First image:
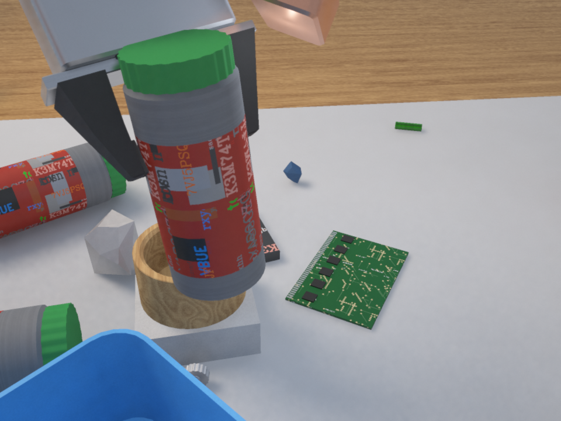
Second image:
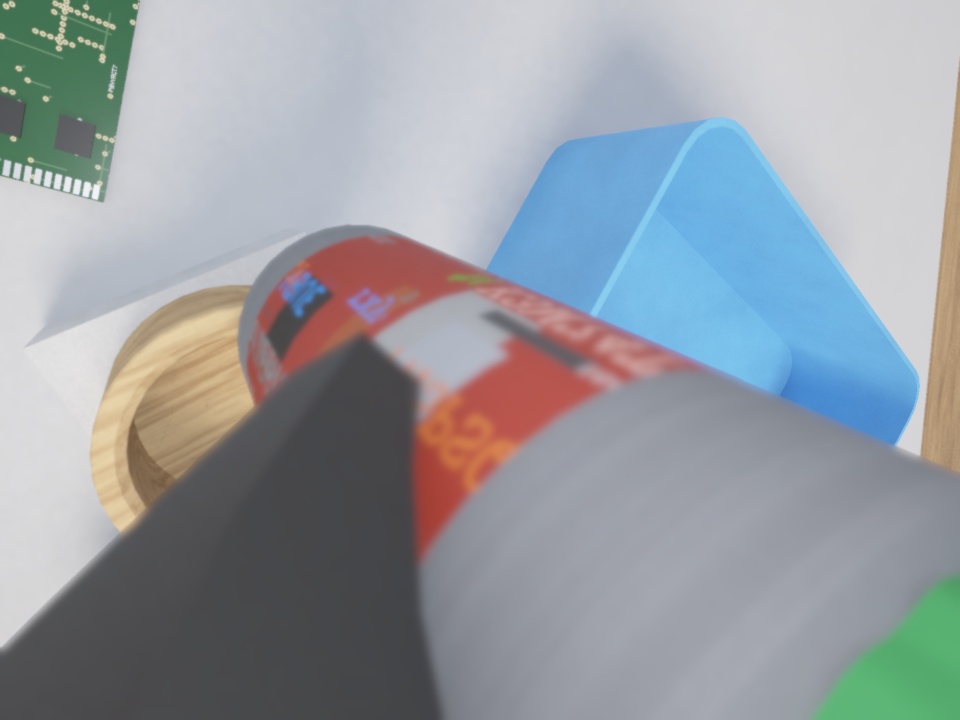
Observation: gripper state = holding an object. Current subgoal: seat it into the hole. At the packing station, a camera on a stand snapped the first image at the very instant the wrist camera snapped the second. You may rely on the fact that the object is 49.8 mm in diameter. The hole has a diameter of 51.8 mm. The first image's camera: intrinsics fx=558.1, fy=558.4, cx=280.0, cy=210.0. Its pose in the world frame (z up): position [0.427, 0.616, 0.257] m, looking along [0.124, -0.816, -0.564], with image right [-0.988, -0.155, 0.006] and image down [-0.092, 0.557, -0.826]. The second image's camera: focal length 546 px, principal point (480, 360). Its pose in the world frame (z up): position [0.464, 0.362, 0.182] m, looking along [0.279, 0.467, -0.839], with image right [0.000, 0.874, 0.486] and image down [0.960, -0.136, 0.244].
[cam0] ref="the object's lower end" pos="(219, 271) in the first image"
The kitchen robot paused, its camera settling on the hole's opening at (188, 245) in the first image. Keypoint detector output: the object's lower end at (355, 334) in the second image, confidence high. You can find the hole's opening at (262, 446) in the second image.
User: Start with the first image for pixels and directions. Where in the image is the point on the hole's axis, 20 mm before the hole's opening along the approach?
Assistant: (185, 217)

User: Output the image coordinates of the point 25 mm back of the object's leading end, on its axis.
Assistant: (212, 233)

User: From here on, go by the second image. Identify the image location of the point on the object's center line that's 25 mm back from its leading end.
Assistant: (393, 374)

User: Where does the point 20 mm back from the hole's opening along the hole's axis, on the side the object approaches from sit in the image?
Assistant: (278, 485)

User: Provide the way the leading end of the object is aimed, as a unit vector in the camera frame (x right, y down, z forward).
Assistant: [-0.48, -0.34, 0.81]

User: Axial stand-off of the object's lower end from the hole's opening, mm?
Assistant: 2.5 mm

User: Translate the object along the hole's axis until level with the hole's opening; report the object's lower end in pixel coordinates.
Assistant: (351, 332)

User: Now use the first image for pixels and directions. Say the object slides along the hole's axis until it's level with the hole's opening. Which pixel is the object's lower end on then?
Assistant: (219, 274)

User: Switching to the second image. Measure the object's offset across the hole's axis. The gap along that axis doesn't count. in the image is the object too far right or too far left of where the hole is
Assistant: too far right

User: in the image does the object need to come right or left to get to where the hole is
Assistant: left

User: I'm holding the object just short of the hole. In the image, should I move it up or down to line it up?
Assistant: down

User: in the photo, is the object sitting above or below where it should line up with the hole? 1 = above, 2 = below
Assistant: 1

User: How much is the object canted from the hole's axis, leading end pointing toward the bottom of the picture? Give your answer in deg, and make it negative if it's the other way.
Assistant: -5.9

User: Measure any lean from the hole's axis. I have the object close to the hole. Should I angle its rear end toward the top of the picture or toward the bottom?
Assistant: Top
